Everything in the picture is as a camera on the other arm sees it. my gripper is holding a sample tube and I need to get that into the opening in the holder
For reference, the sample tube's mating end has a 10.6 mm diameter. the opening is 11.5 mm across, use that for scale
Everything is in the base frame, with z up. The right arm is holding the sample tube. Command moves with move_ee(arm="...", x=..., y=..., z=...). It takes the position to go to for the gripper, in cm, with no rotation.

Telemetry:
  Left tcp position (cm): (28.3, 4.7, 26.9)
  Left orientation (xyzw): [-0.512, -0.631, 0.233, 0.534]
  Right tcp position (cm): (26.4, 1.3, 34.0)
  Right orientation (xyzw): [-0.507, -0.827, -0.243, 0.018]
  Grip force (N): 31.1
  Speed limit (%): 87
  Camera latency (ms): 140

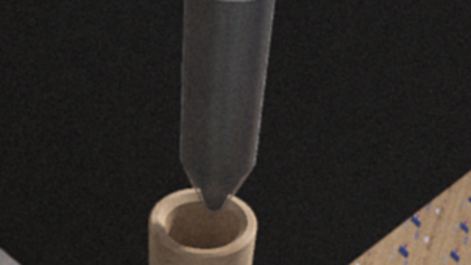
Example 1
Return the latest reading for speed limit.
87%
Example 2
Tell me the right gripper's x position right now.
26.4
